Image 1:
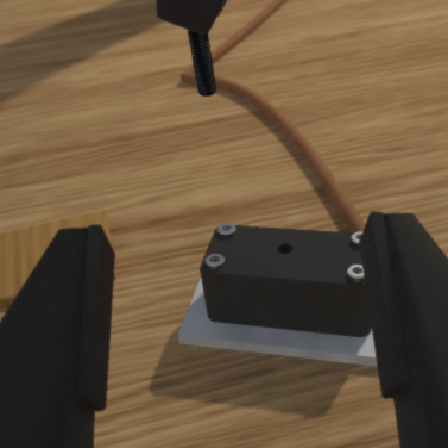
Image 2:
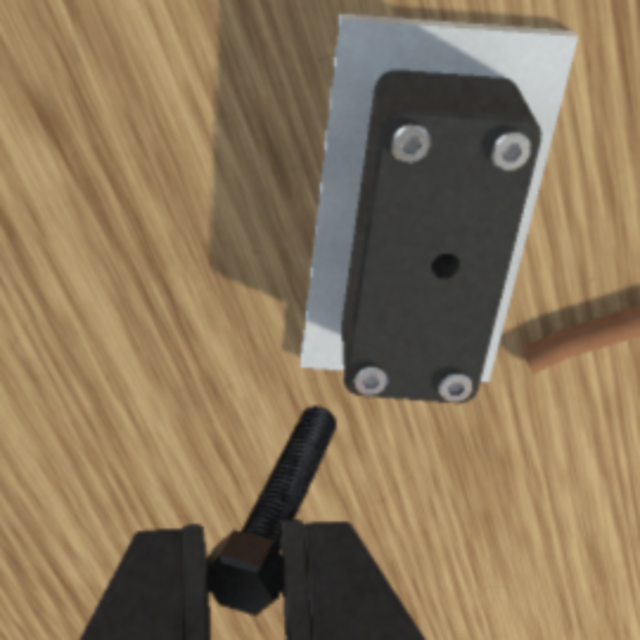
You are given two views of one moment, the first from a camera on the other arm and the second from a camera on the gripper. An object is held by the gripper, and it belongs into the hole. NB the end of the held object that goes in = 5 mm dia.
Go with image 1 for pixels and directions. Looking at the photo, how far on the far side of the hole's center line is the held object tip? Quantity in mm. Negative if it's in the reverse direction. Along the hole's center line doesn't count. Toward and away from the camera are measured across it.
-22.6

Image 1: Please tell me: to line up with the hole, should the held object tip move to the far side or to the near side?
far side

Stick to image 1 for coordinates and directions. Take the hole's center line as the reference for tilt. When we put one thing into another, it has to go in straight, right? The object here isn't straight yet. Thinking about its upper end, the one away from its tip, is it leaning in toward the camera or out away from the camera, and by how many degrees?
In toward the camera, 16.8 degrees.

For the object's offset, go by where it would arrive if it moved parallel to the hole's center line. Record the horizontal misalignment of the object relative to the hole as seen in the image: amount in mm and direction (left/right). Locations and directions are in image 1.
19.1 mm left

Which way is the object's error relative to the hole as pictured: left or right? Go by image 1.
Left
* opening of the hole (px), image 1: [285, 248]
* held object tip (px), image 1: [207, 90]
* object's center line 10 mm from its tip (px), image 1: [202, 61]
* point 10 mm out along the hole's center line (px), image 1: [283, 227]
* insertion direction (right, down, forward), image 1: [0.10, 0.81, 0.58]
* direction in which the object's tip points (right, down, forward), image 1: [0.09, 0.61, 0.79]
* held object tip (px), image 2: [319, 420]
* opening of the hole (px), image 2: [445, 266]
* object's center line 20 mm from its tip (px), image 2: [269, 523]
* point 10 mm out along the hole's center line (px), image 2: [451, 289]
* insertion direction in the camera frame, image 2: [0.06, -0.63, 0.77]
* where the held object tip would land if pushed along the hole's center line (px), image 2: [316, 192]
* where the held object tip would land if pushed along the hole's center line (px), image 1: [234, 297]
